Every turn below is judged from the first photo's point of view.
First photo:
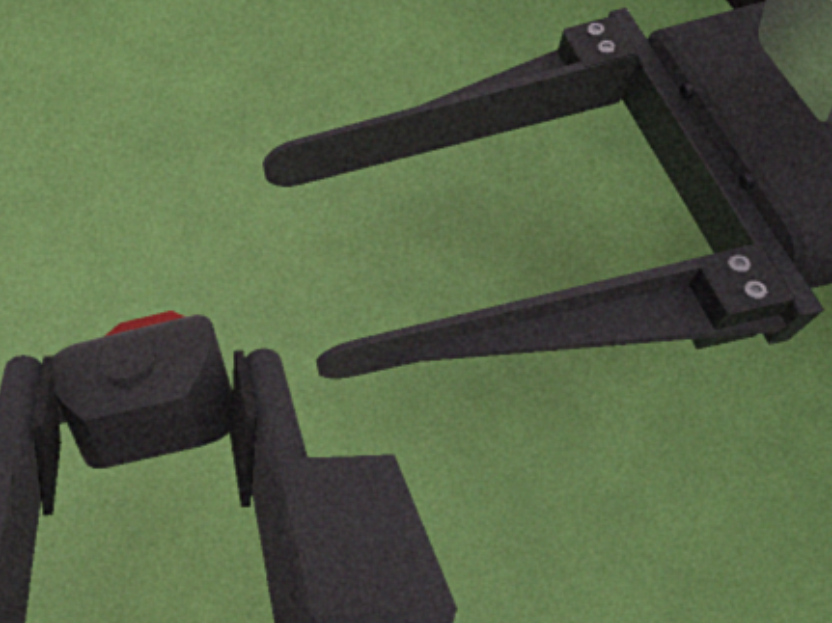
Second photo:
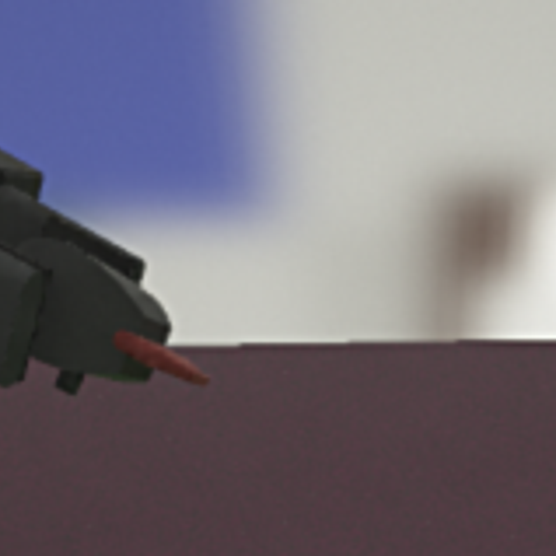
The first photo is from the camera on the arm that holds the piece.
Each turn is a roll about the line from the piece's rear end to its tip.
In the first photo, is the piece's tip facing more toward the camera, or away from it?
Away
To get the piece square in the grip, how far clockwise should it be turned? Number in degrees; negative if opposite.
15.4
